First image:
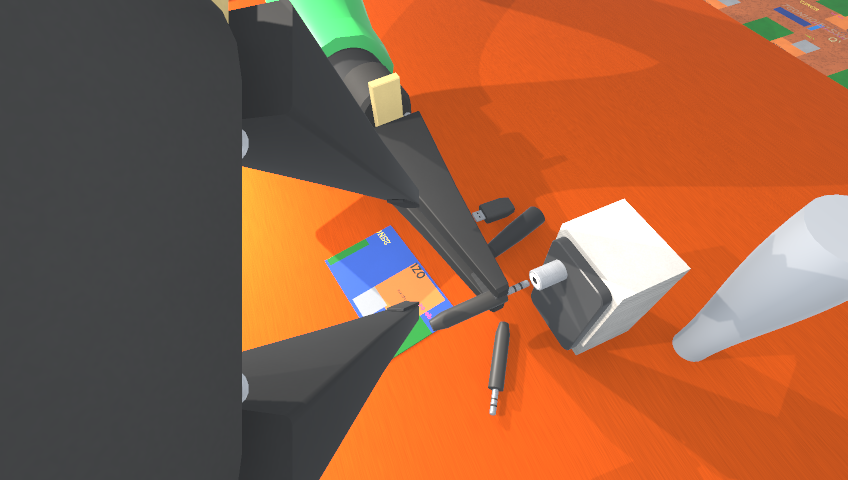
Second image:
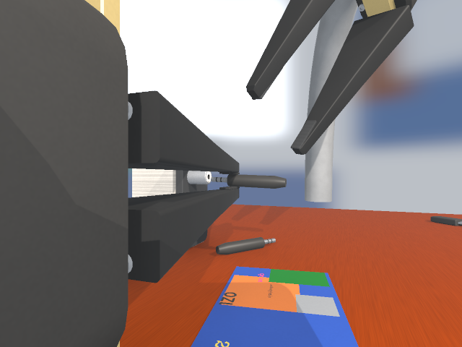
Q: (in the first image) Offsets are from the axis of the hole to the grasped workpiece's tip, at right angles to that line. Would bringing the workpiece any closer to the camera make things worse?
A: No
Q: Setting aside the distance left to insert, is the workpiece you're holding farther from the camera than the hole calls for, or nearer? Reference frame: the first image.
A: Farther
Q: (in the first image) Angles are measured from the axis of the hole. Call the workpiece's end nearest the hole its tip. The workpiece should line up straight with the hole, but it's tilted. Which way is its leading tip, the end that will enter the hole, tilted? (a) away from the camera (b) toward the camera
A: b
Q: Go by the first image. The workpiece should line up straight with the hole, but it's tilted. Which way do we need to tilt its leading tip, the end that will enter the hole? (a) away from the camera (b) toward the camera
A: a
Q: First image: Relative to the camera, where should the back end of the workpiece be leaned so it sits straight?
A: Toward the camera
